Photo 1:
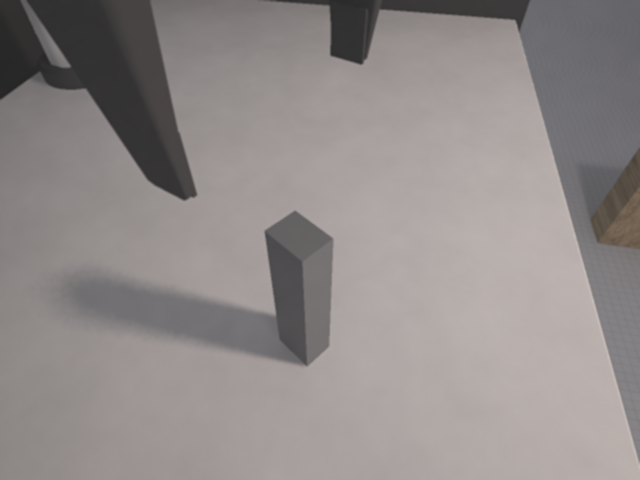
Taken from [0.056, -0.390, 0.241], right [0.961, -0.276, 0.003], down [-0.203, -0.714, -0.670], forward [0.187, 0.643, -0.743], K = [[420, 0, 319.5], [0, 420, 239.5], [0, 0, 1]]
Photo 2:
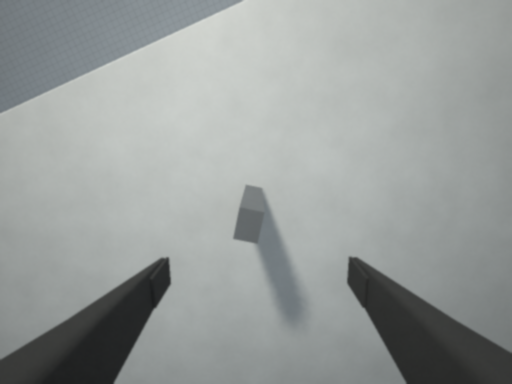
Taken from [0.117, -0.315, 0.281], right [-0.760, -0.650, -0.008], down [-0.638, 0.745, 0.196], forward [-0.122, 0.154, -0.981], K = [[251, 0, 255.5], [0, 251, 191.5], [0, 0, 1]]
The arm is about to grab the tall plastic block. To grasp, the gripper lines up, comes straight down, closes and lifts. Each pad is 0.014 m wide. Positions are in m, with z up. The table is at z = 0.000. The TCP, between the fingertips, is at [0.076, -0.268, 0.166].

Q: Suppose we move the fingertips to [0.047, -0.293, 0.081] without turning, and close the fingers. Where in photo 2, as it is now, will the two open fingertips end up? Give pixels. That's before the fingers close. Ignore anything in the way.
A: [251, 218] and [357, 218]

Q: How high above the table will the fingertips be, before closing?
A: 0.081 m

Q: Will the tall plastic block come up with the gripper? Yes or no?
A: No
